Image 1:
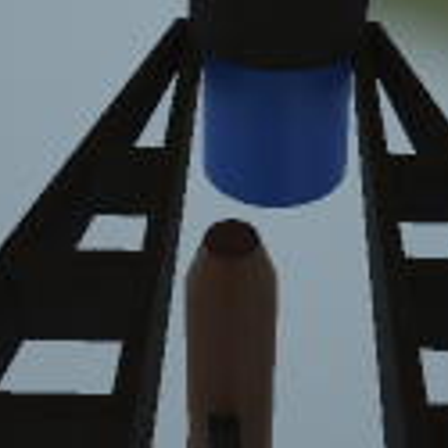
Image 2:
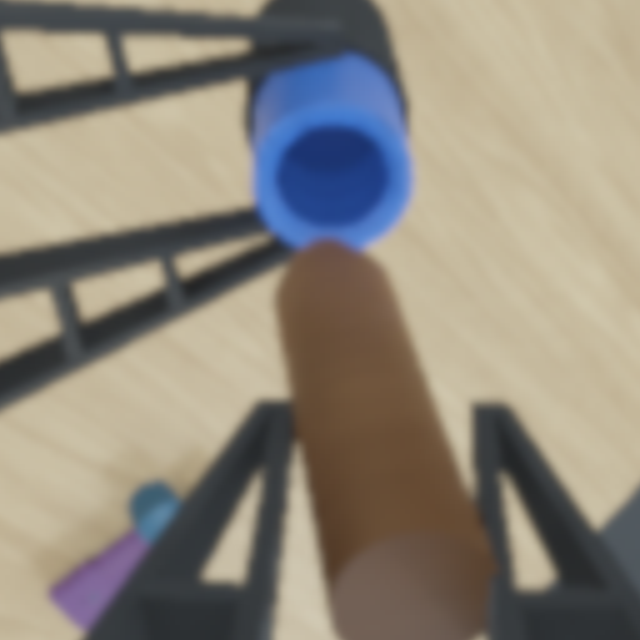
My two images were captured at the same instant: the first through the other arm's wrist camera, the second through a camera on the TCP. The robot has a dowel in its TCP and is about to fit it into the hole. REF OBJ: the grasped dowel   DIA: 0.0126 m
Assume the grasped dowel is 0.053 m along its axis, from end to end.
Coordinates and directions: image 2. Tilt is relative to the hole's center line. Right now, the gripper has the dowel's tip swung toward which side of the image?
Left
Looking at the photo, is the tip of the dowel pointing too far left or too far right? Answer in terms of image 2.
It's pointing too far left.
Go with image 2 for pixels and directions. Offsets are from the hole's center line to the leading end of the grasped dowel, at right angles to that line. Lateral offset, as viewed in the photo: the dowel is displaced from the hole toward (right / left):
Left
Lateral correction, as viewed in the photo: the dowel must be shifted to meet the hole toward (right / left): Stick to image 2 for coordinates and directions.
Right
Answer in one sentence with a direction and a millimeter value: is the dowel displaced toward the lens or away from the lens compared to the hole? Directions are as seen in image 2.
It is displaced 5.6 mm away from the lens.
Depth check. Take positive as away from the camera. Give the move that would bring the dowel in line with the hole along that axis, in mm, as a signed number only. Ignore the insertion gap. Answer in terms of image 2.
-5.6
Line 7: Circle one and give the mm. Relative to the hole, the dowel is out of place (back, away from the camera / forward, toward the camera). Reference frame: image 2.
Back, away from the camera, 5.6 mm
